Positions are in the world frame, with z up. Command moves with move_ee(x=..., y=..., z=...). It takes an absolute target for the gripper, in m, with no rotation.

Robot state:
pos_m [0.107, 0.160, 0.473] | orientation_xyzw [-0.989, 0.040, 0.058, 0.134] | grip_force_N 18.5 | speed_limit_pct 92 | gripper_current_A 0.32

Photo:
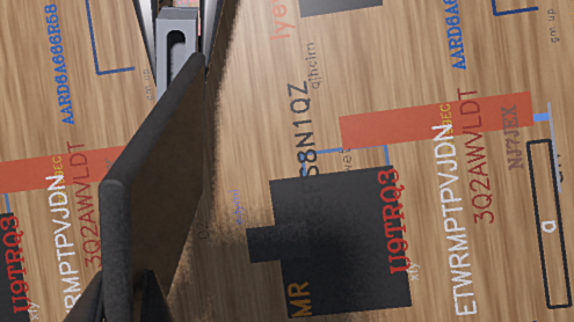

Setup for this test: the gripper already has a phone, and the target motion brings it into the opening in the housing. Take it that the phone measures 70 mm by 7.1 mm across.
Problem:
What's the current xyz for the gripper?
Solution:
[0.107, 0.160, 0.473]
